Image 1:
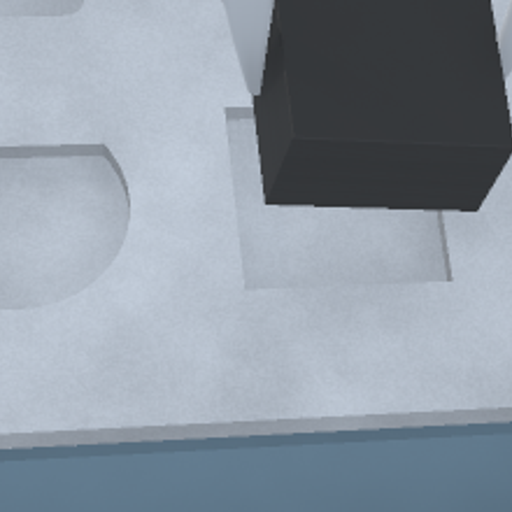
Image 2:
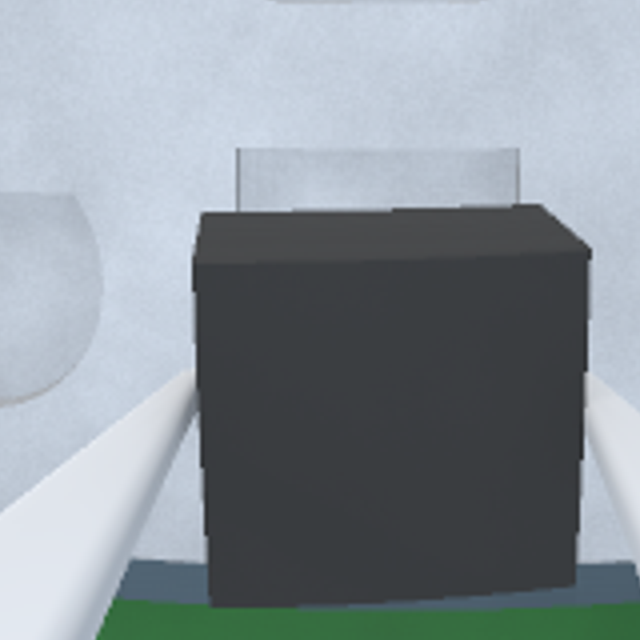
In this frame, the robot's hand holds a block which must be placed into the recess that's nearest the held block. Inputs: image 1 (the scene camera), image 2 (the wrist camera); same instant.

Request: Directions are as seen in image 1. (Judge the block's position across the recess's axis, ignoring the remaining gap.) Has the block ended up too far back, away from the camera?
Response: No
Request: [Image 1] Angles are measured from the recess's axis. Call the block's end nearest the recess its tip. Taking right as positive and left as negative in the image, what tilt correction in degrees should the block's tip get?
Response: 7°
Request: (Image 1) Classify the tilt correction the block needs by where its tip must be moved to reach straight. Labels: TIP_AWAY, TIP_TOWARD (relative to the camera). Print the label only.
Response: TIP_AWAY
